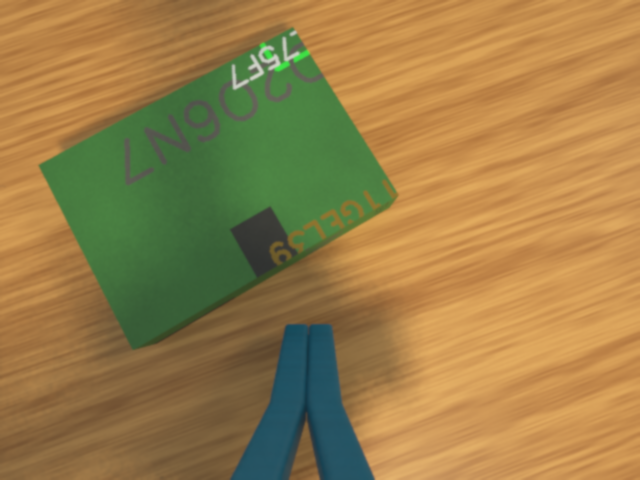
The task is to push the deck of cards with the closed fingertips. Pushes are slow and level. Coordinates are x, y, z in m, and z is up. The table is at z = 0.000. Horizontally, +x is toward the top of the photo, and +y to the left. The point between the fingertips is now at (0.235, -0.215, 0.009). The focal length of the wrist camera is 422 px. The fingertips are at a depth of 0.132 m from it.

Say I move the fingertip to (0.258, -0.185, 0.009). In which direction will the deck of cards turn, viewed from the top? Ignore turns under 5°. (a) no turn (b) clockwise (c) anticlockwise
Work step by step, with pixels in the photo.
The push goes from (308, 336) to (215, 260).
In the photo, it goes mostly left.
The center of mass is at (224, 187).
The push's line passes below the center of mass.
Pushing left, below the center of mass, turns it clockwise.
Answer: b

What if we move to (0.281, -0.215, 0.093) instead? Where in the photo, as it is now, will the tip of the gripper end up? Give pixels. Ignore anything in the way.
(289, 29)

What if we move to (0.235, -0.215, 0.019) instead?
(307, 339)

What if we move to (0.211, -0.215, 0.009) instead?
(308, 416)

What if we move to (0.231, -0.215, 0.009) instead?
(308, 348)
